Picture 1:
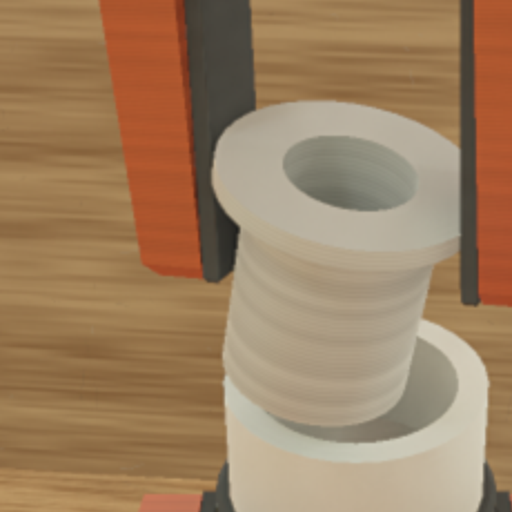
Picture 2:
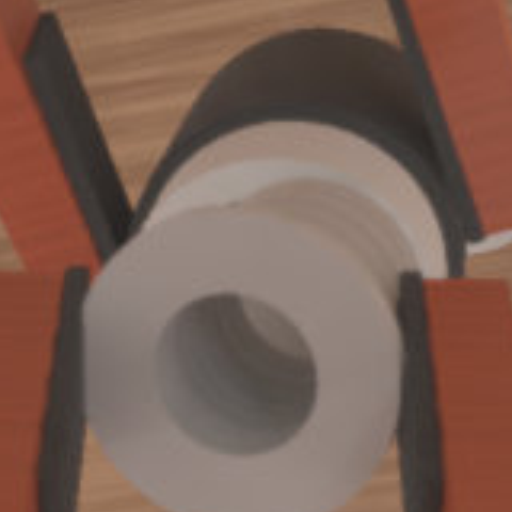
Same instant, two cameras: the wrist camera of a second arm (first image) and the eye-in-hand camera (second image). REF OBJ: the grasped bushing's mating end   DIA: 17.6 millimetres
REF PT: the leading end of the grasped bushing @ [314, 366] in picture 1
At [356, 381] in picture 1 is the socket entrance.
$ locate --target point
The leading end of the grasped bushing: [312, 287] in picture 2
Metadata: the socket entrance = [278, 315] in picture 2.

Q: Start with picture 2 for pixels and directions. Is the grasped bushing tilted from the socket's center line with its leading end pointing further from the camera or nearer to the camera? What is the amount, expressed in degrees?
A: nearer, 2.8 degrees

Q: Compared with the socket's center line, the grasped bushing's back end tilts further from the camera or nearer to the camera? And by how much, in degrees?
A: further, 2.8 degrees
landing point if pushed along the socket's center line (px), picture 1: [315, 395]

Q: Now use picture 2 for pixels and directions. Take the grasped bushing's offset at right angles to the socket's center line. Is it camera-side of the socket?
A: Yes.
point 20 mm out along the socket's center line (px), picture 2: [251, 399]
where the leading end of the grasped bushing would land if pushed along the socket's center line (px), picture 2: [316, 274]
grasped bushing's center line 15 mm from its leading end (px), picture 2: [259, 346]

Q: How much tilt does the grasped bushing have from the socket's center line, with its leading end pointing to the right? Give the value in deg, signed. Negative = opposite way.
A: 9.4

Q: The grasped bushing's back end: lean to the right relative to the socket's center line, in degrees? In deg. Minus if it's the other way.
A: -9.4
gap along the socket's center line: 3.5 mm
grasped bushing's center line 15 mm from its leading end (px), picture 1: [339, 234]
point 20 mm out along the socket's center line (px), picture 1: [356, 200]

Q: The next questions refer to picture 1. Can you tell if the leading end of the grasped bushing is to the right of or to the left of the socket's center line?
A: left

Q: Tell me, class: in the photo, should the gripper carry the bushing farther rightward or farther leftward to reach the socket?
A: It should carry it farther rightward.
